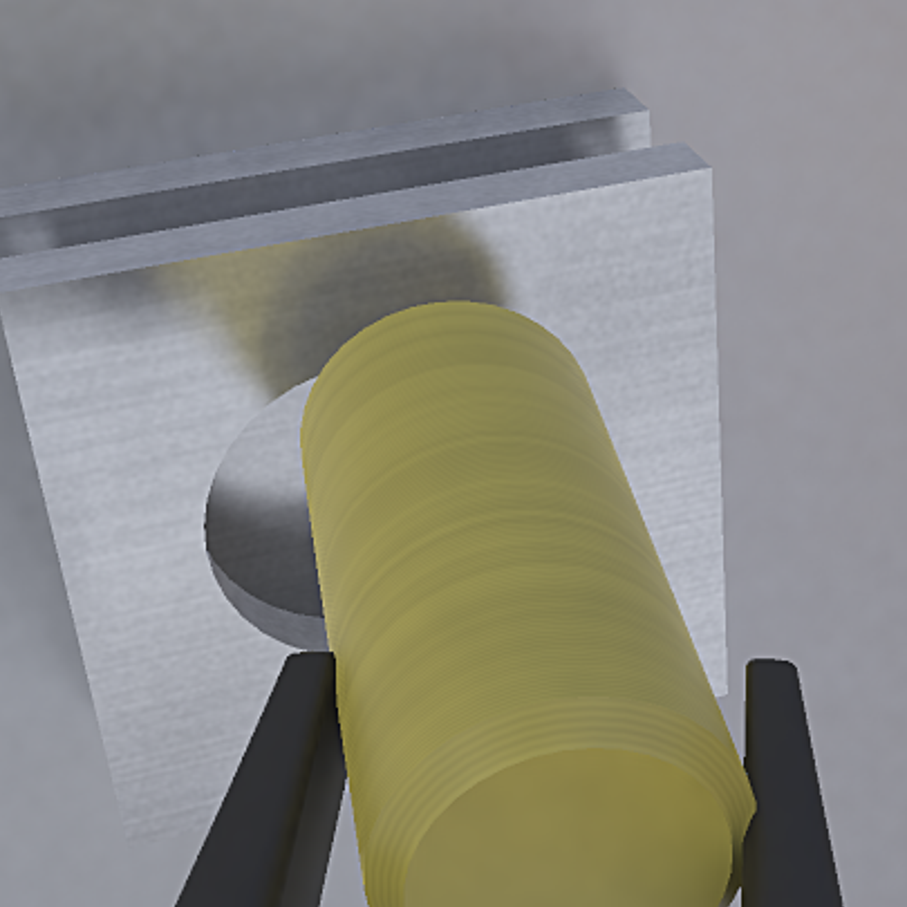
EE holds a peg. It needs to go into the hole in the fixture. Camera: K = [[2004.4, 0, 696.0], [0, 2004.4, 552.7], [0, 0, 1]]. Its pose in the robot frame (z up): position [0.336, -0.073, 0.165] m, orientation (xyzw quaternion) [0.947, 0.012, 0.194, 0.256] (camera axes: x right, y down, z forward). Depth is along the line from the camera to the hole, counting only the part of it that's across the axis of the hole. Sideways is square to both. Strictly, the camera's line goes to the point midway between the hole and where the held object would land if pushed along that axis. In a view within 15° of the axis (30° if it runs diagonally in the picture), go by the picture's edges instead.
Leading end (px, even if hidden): [446, 423]
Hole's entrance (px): [373, 514]
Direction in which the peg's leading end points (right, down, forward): [-0.23, -0.54, 0.81]
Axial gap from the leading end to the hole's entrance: 7.8 mm
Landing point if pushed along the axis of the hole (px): [421, 381]
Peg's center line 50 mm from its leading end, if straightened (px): [672, 799]
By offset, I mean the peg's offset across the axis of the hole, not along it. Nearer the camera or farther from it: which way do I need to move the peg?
Farther from it.
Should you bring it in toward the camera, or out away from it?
Out away from it
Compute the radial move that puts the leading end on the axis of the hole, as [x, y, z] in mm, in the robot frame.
[-3.4, -12.1, 0.0]
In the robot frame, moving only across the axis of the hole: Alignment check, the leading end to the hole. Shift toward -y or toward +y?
-y
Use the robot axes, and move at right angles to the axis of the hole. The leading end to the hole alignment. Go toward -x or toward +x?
-x
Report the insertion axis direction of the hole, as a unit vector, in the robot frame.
[0.00, 0.00, -1.00]
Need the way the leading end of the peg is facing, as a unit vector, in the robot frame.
[0.13, 0.05, -0.99]
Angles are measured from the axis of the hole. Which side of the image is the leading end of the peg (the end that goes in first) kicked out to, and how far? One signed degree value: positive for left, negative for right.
-8°
